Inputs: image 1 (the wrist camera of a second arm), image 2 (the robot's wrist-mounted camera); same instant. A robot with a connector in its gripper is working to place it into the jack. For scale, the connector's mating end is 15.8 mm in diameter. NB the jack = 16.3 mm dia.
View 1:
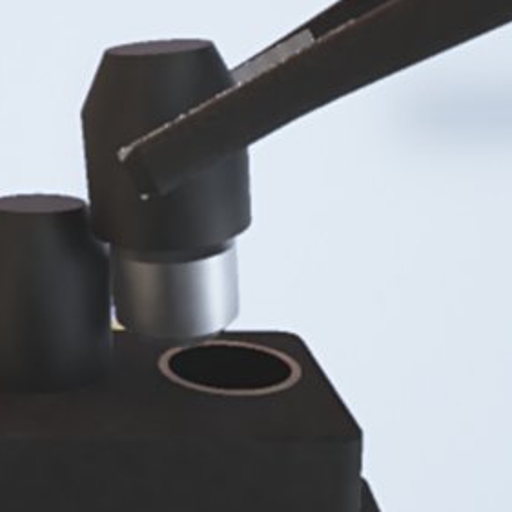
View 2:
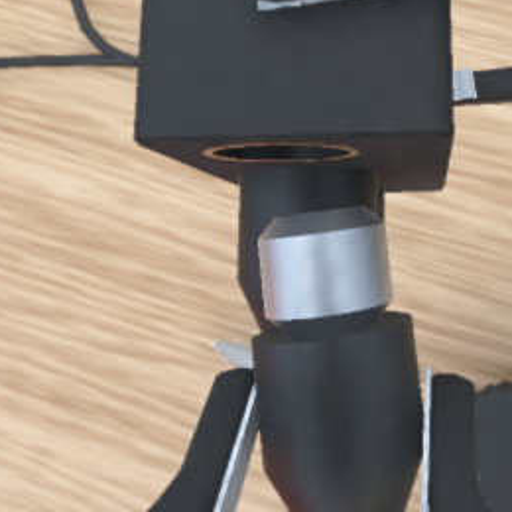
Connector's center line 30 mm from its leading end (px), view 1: [161, 94]
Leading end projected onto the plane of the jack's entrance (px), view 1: [176, 376]
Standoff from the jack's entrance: 6.5 mm
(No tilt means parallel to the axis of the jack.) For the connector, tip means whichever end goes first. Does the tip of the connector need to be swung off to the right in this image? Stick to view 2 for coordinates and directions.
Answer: Yes.
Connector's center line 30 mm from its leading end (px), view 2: [347, 464]
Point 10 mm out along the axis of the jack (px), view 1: [230, 292]
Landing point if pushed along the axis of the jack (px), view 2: [320, 159]
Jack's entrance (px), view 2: [282, 153]
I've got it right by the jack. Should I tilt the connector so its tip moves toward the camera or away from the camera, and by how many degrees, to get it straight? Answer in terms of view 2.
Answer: Tip away from the camera, 4°
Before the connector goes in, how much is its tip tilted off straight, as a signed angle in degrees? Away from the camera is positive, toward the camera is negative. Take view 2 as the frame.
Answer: -4°
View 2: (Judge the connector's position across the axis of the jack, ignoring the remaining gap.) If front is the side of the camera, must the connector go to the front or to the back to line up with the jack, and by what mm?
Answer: To the front, 6.6 mm.
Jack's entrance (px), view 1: [228, 366]
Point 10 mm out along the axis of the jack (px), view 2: [280, 239]
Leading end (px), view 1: [177, 327]
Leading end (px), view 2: [319, 211]
